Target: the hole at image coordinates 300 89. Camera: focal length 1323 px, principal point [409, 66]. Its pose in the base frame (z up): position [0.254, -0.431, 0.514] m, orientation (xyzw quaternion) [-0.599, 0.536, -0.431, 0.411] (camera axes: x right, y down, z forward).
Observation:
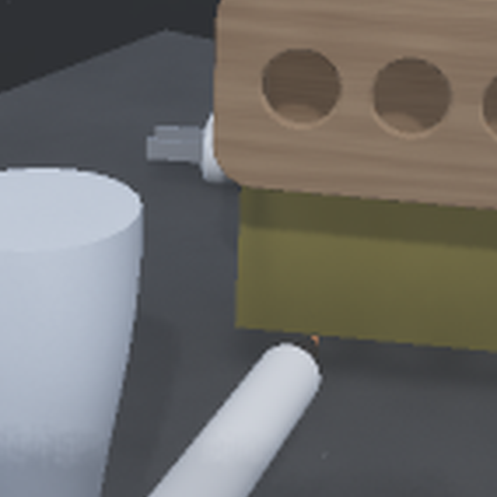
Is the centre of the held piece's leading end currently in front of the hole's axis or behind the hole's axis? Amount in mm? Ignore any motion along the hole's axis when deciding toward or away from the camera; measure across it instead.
Behind, 20.2 mm
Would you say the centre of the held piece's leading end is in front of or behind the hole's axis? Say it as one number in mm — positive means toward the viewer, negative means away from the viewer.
-20.2
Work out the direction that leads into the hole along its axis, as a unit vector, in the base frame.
[1.00, 0.00, 0.00]
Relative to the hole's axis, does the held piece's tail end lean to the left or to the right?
Left
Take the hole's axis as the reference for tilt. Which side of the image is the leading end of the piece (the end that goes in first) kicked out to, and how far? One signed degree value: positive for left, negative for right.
-10°
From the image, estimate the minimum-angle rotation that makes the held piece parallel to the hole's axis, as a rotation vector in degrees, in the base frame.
[0, -6, 9]
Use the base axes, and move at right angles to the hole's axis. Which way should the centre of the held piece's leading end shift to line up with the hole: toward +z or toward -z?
+z
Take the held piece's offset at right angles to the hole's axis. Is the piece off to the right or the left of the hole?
It's off to the right.
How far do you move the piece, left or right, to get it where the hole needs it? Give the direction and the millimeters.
17.3 mm left
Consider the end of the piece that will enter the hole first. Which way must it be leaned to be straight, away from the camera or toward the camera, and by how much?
Toward the camera, 4°
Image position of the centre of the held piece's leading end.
[316, 338]
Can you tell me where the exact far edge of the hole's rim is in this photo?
[289, 123]
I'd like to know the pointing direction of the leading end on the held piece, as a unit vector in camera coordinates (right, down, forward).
[0.20, -0.16, 0.97]
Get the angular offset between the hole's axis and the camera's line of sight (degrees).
19°
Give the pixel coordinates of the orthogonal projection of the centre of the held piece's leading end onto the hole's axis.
[251, 200]
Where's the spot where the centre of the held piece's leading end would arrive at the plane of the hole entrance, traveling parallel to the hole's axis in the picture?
[350, 201]
